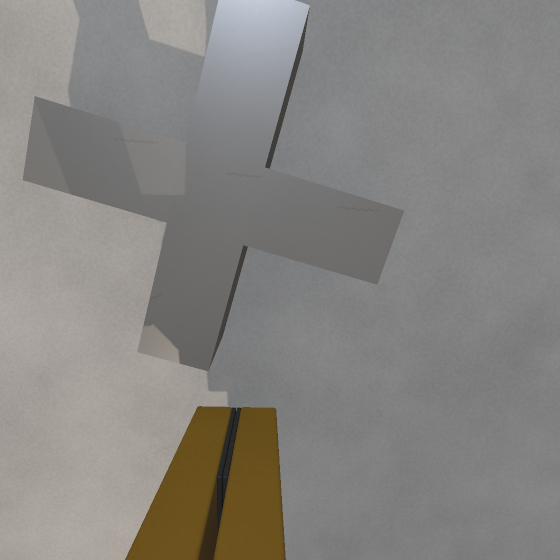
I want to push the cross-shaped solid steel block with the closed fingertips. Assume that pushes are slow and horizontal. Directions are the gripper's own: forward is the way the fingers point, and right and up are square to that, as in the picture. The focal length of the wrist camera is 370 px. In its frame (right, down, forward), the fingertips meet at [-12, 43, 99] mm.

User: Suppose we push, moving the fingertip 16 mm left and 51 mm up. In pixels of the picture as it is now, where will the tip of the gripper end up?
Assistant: [169, 252]

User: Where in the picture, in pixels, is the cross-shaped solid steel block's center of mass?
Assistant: [223, 195]

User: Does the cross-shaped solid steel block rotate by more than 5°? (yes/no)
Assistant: yes
